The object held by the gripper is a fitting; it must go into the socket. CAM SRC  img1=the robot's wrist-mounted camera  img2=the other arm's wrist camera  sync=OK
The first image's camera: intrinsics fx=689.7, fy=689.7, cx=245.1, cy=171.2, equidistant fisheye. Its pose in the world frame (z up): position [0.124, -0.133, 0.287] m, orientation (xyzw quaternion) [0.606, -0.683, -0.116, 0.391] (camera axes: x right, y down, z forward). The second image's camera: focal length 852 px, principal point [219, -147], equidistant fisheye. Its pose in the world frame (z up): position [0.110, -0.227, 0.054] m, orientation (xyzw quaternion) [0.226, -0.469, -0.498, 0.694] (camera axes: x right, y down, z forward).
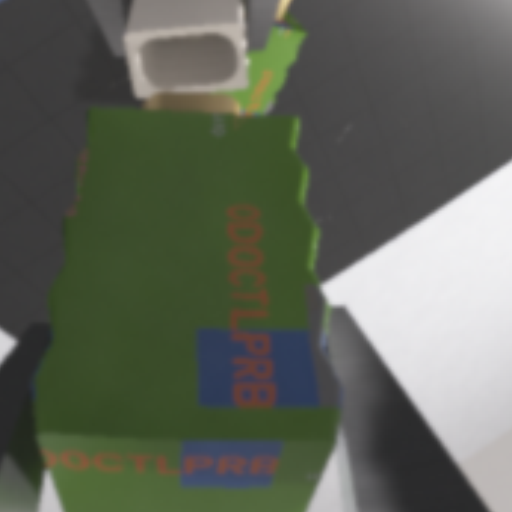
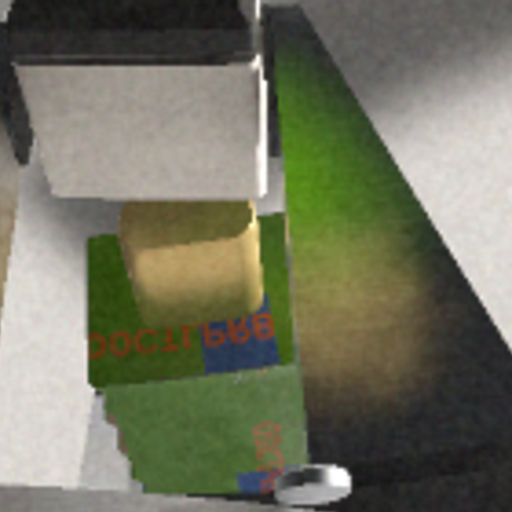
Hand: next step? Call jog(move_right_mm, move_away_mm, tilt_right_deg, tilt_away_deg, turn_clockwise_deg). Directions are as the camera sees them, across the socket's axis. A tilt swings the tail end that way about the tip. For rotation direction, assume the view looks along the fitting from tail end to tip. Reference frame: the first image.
jog(-1.8, -2.2, 0, 1, -9)

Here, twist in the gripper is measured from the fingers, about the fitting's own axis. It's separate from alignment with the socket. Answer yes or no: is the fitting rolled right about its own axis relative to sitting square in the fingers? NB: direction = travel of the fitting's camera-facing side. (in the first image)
yes
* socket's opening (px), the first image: [187, 61]
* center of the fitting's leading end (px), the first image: [191, 112]
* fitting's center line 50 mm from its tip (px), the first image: [187, 266]
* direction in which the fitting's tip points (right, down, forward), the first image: [-0.04, -0.65, 0.76]
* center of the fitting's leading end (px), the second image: [185, 216]
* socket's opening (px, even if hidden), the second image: [162, 147]
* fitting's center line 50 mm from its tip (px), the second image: [211, 358]
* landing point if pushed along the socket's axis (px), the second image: [172, 135]
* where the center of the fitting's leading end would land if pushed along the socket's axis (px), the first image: [193, 68]
